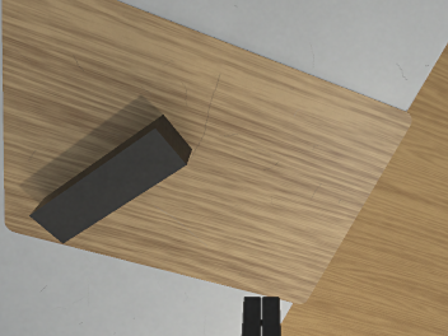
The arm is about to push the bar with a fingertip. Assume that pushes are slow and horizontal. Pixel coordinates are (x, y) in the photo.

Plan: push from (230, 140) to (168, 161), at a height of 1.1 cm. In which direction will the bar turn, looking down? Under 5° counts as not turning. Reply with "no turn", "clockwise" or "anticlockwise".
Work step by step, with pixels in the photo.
In the photo, it goes mostly left.
The center of mass is at (110, 182).
The push's line passes through the center of mass.
Pushing left, through the center of mass, slides it with almost no turn.
Answer: no turn
